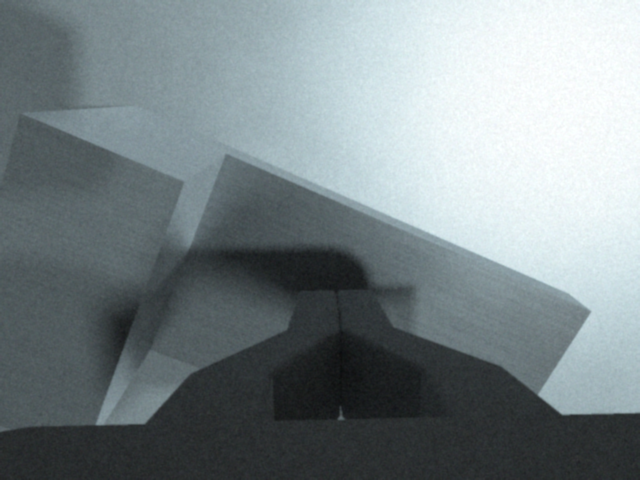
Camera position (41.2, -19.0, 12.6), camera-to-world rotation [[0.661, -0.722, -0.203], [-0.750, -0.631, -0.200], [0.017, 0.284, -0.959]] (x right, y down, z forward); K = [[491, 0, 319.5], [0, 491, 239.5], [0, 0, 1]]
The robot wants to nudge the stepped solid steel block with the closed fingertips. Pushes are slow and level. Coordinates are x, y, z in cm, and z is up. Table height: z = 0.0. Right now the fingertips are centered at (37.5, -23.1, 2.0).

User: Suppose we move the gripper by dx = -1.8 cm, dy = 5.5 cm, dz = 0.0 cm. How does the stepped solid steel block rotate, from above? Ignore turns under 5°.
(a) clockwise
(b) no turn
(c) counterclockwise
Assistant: b

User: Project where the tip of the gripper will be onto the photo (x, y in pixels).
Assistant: (101, 240)

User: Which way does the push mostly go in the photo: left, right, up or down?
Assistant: left

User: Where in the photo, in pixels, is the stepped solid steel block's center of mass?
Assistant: (249, 289)

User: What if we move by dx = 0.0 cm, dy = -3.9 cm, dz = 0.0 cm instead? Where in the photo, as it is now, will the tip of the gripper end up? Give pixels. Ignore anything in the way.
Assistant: (449, 421)
